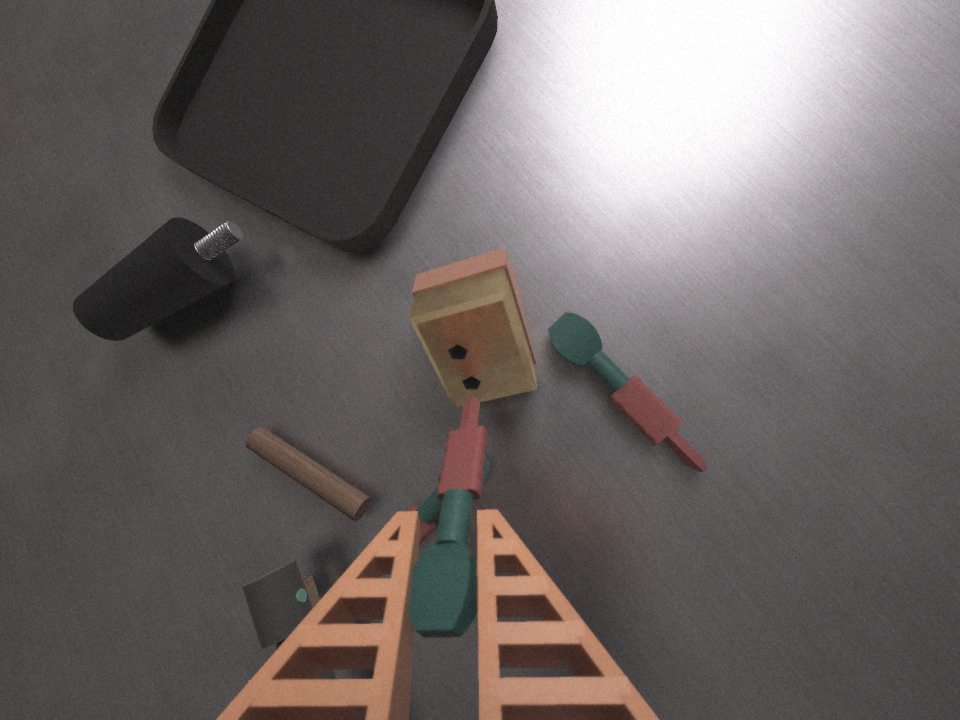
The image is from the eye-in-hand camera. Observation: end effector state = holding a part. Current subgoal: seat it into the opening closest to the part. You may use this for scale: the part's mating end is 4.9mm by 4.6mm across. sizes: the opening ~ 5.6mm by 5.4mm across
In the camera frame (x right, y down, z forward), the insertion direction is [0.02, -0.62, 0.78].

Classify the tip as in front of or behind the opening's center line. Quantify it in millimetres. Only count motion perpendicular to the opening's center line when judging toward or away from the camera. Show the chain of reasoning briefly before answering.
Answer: Tip at (473, 398), opening at (471, 383)
Gap along the axis ≈ 4.7 mm
Pushed straight in, it lands at (473, 388)
Its miss has a component of 4.5 px away from the viewer
Scale that way ≈ 2.43 px/mm
Offset = 4.5 / 2.43 = 1.9 mm
So: 1.9 mm behind

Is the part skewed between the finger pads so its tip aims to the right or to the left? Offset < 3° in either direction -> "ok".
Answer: right

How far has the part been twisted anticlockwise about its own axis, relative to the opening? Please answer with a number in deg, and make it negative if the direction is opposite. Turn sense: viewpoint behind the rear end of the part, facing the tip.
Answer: 5

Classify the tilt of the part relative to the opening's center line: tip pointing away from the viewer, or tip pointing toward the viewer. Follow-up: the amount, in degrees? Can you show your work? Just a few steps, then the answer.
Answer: Tip at (473, 398)
50 mm back along its center line: (448, 565)
If it were straight, that would be at (469, 563)
The difference has a component of 4.1 px away from the viewer
At about 2.31 px/mm, that's 4.1 / 2.31 = 1.8 mm
Its rear end leans asin(1.8 / 50) = 2° that way, so its tip points toward the viewer
So: 2° toward
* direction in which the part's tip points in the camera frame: [0.11, -0.65, 0.76]
